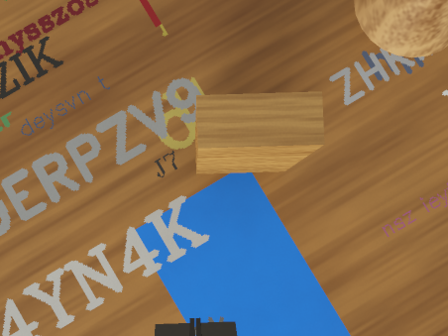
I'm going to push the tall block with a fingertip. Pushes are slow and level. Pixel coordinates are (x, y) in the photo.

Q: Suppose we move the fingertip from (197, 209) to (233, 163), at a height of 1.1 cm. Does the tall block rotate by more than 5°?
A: Yes.
